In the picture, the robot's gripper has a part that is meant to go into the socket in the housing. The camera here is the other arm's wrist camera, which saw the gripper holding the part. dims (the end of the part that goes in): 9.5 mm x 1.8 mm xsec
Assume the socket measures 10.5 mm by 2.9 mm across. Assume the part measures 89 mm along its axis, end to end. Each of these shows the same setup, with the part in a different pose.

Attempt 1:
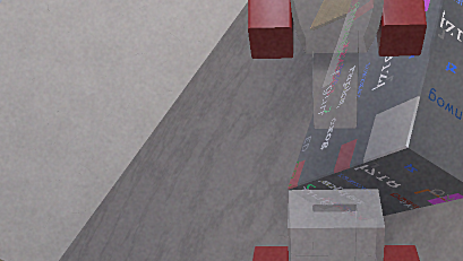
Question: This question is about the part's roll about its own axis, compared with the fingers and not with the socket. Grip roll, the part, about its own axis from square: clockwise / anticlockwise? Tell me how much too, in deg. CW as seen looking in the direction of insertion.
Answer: 0°
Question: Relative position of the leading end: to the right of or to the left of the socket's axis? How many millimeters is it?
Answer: 0.0 mm
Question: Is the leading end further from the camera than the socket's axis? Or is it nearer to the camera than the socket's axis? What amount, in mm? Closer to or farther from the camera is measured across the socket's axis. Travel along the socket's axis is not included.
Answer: 0.0 mm
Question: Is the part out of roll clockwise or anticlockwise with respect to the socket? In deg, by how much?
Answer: 0°
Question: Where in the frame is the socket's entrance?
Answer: (334, 207)

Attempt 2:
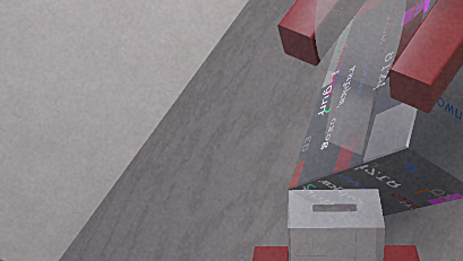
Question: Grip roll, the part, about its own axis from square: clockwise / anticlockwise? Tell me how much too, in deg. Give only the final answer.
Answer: Anticlockwise, 4°
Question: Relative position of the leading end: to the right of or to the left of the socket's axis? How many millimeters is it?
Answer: Right, 2.1 mm
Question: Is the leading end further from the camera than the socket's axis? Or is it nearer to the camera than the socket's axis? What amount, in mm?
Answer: Nearer, 0.1 mm
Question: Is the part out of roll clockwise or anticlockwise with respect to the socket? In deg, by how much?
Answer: Clockwise, 29°
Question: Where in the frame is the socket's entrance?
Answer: (334, 207)

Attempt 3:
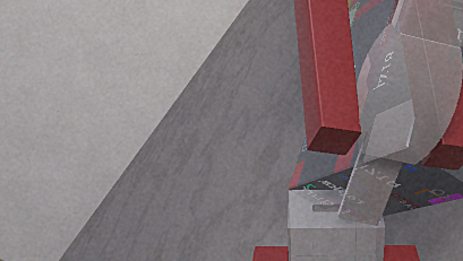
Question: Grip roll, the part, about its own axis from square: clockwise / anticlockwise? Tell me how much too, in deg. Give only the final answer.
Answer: Clockwise, 9°
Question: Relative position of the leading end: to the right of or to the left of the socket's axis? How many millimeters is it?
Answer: Right, 5.4 mm
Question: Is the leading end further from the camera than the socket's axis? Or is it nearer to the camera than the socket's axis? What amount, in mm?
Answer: Nearer, 5.7 mm
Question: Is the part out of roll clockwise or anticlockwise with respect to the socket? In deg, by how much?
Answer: Anticlockwise, 1°
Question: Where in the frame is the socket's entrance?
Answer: (334, 207)

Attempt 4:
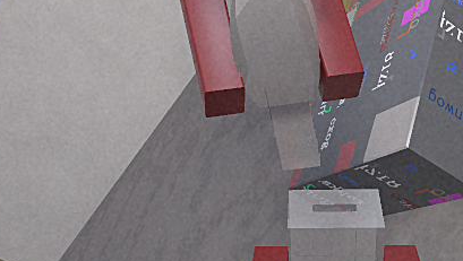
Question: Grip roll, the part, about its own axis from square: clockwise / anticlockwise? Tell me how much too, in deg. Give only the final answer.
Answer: Clockwise, 15°
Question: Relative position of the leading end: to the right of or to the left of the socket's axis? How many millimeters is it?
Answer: Left, 7.8 mm
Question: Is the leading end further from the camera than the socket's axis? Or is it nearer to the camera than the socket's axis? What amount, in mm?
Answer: Further, 5.5 mm
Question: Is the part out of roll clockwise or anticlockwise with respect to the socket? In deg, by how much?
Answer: 0°
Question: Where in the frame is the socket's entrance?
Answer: (334, 207)

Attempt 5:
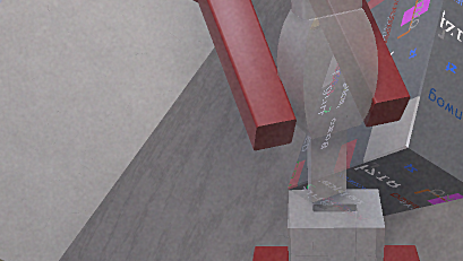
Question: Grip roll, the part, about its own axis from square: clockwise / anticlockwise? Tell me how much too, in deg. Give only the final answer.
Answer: Anticlockwise, 8°
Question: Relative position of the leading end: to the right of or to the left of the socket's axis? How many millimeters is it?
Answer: Left, 1.8 mm
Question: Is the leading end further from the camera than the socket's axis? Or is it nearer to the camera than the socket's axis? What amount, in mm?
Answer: Further, 0.7 mm
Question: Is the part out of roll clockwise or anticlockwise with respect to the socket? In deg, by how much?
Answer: Anticlockwise, 28°
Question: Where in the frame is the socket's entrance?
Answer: (334, 207)

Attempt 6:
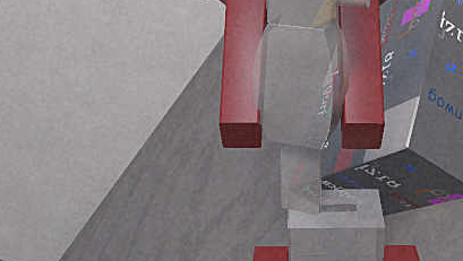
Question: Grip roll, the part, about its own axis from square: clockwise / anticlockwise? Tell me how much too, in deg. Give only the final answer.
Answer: Clockwise, 20°
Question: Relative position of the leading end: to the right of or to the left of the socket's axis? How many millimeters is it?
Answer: Left, 8.0 mm
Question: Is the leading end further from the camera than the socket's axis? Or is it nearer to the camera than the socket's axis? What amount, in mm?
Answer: Nearer, 0.9 mm
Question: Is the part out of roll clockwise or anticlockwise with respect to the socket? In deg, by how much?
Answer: Clockwise, 20°
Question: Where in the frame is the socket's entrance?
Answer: (334, 207)

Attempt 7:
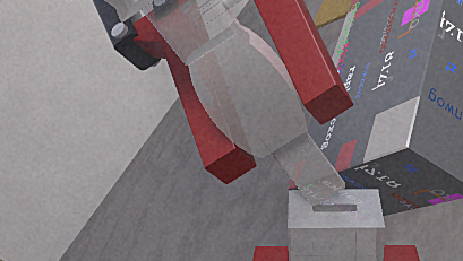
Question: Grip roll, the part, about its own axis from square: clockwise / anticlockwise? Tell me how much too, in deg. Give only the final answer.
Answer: 0°
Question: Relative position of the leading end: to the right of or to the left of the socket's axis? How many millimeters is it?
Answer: Left, 1.3 mm
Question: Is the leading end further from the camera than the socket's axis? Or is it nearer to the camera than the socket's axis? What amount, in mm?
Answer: Further, 1.7 mm
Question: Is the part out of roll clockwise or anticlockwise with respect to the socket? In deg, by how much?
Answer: Anticlockwise, 7°
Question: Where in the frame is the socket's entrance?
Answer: (334, 207)
